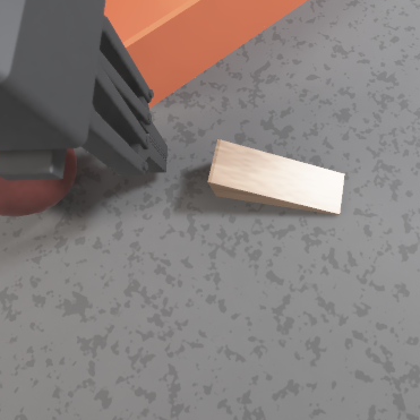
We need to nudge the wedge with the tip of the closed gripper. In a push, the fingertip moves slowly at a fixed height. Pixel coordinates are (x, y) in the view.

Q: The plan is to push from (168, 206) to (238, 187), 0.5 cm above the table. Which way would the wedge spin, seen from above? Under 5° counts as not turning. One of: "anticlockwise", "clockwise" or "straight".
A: straight
